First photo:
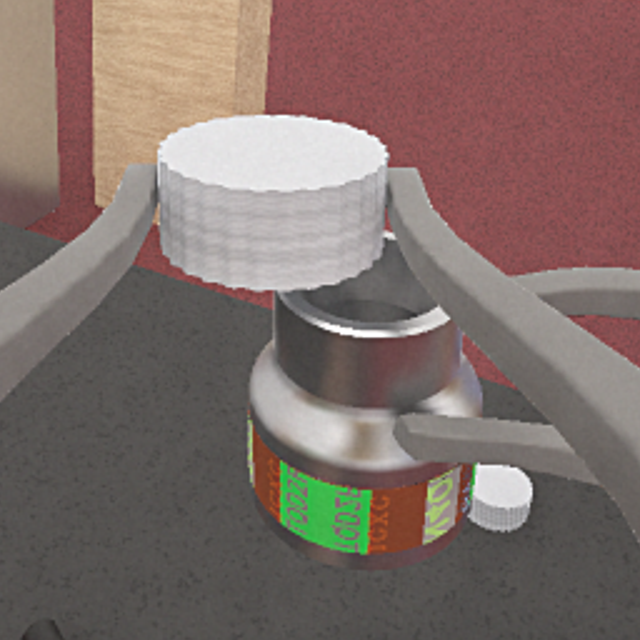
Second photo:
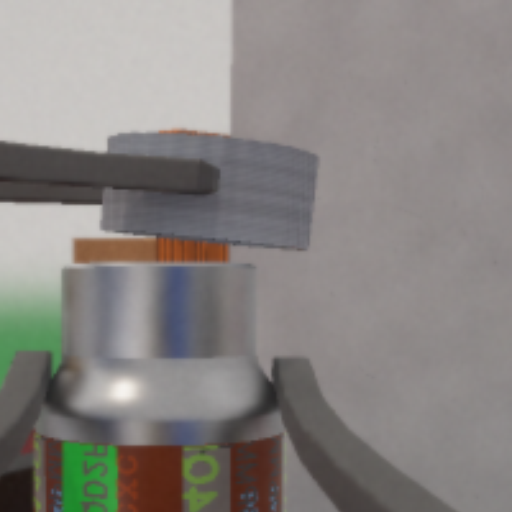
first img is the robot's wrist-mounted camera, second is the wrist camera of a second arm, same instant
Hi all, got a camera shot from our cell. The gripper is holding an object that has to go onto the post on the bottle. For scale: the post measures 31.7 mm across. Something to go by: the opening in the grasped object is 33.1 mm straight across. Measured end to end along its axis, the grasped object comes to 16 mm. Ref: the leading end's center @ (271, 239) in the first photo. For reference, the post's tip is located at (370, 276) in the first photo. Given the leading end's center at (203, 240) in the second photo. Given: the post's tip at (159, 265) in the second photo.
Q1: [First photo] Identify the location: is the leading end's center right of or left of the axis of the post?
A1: left
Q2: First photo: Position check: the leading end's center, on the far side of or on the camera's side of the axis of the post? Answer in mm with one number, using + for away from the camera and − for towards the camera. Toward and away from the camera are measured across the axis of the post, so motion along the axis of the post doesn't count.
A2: +2
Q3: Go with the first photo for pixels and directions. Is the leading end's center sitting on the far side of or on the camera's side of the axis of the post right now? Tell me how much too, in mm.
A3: far side, 2 mm
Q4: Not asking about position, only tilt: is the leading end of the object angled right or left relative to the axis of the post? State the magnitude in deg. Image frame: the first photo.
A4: left, 0.5°
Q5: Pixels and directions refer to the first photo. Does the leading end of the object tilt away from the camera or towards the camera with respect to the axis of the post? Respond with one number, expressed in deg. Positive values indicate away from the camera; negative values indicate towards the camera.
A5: -6.2
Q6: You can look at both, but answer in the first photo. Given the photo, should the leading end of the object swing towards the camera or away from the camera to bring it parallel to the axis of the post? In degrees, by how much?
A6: away, 6.2°
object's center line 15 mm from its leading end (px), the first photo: (272, 154)
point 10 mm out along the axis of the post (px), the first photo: (373, 223)
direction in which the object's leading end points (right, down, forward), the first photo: [-0.01, 0.94, 0.33]
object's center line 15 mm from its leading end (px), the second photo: (212, 154)
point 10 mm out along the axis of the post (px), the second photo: (159, 203)
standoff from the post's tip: 5 mm
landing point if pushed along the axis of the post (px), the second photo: (203, 268)
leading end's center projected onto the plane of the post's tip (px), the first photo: (271, 265)
